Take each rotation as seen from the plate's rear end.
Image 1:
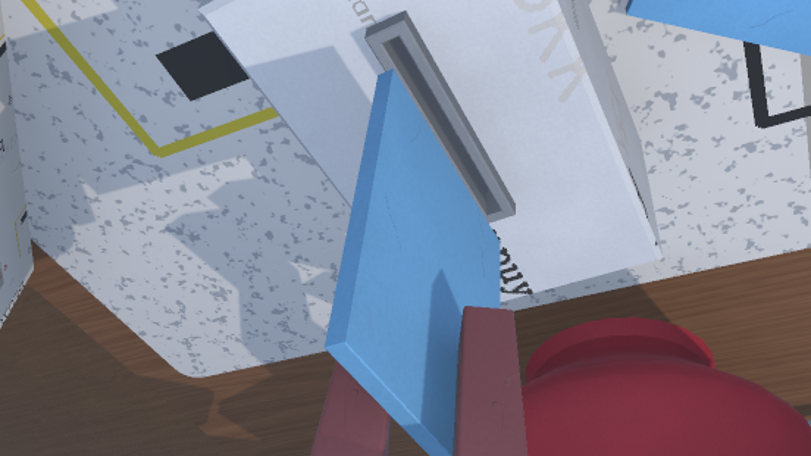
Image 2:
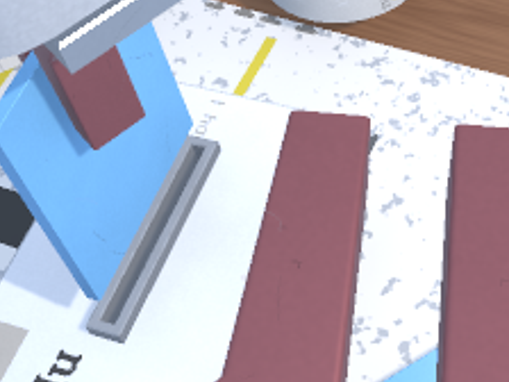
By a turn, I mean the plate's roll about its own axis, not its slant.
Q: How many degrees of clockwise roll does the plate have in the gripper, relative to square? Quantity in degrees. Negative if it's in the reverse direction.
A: -30.1

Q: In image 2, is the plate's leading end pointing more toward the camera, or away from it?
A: away
